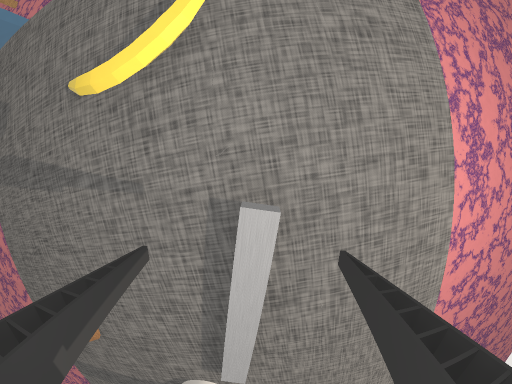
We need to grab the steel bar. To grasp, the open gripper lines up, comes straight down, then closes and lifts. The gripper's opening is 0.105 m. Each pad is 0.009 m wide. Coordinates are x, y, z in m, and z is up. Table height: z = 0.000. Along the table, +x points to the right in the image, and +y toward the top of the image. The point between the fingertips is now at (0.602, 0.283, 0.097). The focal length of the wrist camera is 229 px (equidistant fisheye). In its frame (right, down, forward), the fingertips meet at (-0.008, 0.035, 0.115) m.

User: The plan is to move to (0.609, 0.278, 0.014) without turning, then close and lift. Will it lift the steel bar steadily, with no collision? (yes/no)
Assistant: no

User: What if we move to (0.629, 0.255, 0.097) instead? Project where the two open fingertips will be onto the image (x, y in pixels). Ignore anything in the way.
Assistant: (198, 298) and (371, 294)

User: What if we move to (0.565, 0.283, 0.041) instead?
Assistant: (139, 219) and (267, 224)
